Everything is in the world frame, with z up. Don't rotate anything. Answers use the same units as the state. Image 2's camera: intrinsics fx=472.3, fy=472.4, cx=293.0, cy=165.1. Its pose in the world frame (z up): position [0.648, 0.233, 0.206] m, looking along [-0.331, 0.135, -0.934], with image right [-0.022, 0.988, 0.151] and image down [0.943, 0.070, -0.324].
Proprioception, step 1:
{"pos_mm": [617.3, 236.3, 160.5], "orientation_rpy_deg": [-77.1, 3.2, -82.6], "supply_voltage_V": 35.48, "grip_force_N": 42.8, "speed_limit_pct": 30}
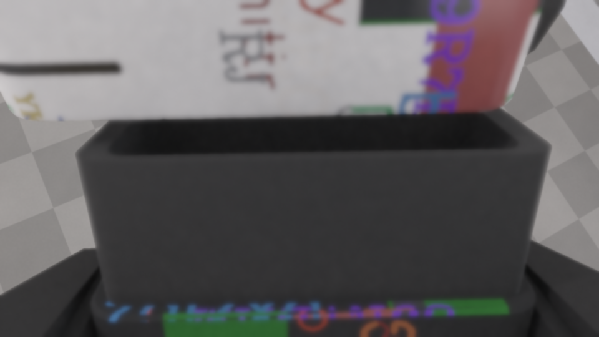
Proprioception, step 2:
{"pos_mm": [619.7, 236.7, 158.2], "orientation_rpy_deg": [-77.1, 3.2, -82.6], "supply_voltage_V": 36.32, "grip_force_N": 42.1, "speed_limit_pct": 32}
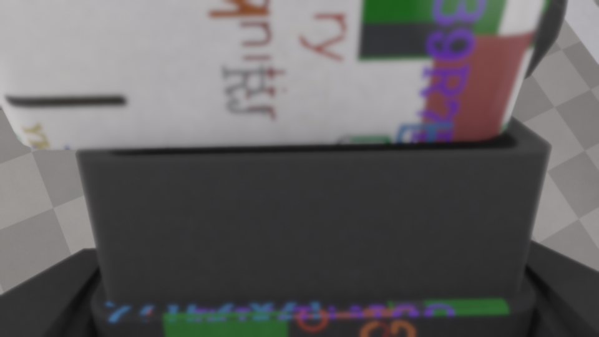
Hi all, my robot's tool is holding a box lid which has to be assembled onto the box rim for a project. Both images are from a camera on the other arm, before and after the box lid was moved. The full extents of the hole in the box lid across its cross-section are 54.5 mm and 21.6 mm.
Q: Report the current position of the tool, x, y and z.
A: [619.7, 236.7, 158.2]
